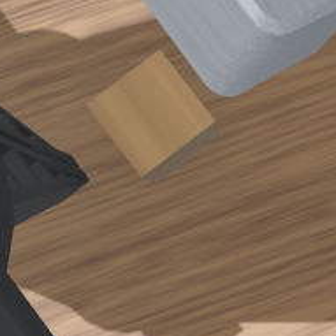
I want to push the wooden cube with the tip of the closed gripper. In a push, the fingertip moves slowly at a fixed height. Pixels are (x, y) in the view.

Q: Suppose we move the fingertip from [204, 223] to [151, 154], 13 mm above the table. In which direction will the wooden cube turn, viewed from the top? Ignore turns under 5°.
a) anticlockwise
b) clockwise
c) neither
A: b
